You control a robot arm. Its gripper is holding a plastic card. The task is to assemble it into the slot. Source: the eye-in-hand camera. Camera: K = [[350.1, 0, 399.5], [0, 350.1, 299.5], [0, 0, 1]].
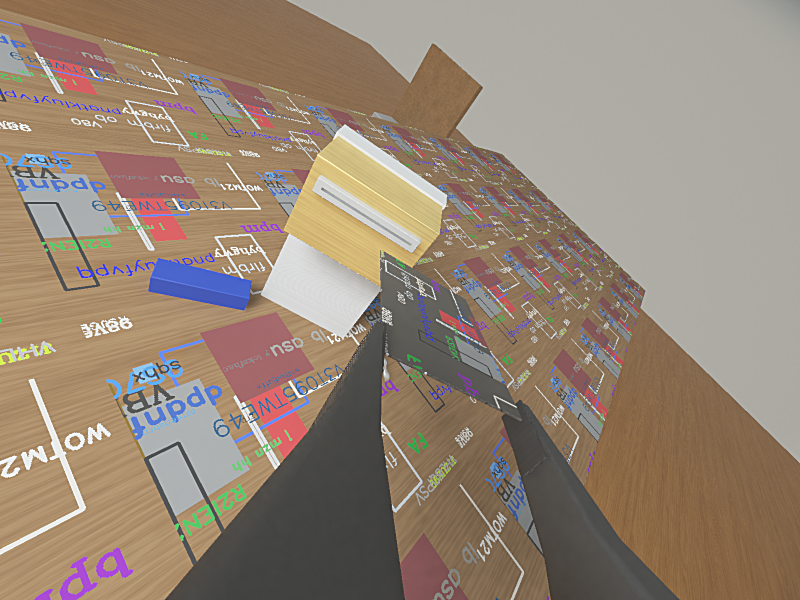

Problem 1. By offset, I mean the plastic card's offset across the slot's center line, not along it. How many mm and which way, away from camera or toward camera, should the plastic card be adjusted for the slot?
14.8 mm toward the camera.
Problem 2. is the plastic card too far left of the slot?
no
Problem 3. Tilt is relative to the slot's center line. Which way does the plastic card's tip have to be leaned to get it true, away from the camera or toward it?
Toward
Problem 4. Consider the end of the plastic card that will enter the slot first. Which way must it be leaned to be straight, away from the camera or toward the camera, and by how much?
Toward the camera, 13°
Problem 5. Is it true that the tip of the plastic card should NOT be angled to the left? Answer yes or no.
yes
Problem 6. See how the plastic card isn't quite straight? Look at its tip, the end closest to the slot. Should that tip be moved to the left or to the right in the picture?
Right
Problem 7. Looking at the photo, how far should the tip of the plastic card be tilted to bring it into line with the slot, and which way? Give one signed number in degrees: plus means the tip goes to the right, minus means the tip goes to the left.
8°
